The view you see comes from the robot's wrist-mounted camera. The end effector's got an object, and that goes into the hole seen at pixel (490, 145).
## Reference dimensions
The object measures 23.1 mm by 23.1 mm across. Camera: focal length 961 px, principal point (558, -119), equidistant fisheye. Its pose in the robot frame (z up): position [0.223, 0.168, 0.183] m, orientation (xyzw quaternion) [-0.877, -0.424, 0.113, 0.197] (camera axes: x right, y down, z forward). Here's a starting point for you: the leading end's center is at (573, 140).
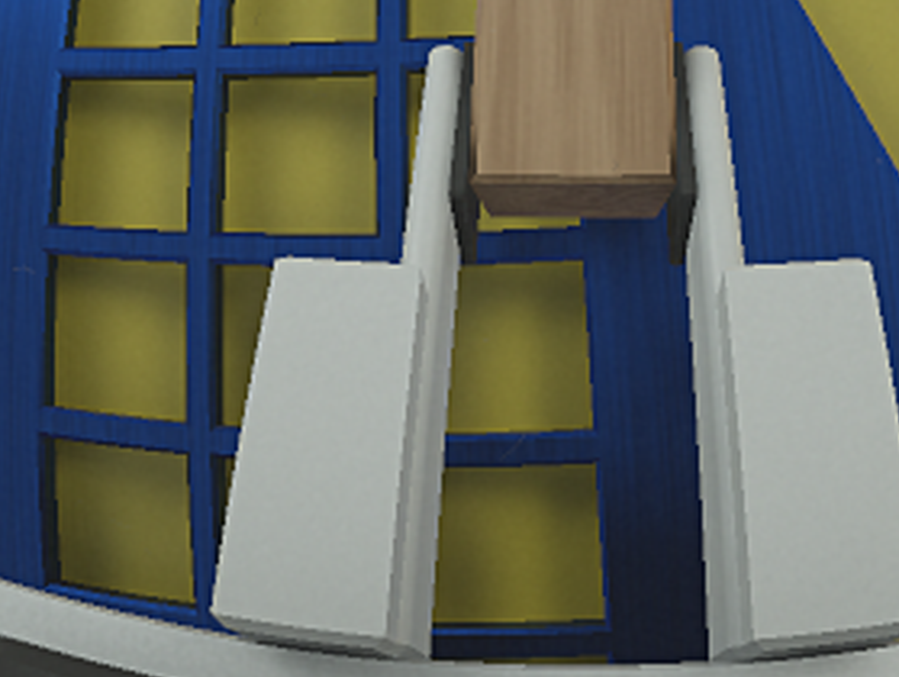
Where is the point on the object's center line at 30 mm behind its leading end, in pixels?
(573, 84)
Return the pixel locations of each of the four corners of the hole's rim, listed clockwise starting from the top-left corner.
(405, 67), (570, 59), (580, 225), (407, 232)
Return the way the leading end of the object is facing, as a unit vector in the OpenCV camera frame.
[0.01, 0.46, 0.89]
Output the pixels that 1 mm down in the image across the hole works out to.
6.0
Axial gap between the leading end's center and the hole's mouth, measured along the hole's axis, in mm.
Can't tell exactly when looking along the axis: roughly 6 to 22 mm. A look from the side would settle it.
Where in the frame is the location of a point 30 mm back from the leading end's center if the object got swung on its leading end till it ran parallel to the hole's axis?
(569, 90)
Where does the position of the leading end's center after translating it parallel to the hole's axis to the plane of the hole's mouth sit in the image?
(575, 159)
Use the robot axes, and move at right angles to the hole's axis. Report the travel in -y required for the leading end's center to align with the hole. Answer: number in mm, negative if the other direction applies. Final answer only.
9
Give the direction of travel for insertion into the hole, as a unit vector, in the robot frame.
[0.00, 0.00, -1.00]
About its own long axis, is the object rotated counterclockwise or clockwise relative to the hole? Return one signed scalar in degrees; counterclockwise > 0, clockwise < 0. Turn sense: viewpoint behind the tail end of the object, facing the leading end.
-4
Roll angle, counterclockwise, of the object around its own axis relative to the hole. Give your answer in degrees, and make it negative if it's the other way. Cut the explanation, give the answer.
-4
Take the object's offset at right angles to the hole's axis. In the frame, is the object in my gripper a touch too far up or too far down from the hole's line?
down
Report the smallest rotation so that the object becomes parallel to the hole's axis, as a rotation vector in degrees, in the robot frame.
[2, 1, 0]
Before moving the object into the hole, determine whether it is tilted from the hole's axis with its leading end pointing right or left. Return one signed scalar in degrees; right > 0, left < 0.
-1
